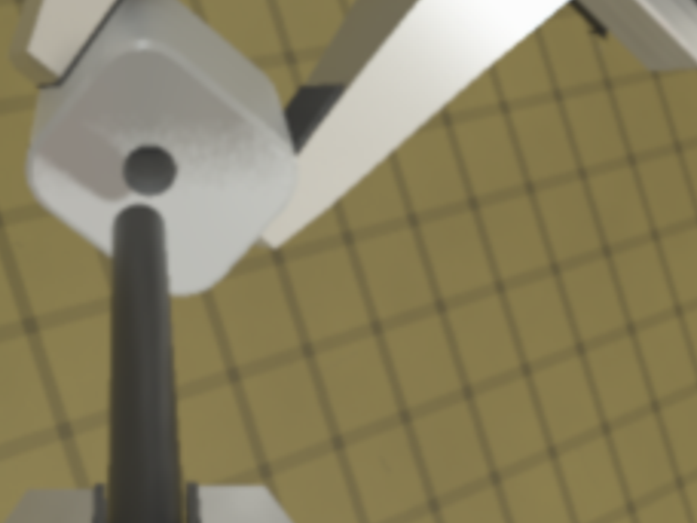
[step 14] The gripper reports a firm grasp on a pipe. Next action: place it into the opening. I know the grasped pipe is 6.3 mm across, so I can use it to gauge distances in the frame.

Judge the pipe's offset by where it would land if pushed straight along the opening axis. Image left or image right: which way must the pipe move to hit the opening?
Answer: Image right

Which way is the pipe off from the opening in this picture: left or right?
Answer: left

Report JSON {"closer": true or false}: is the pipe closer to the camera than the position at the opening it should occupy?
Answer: {"closer": false}

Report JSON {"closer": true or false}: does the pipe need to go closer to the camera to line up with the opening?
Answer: {"closer": true}

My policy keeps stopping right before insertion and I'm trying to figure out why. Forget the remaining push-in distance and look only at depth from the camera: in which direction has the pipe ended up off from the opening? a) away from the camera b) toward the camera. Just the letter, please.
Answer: a
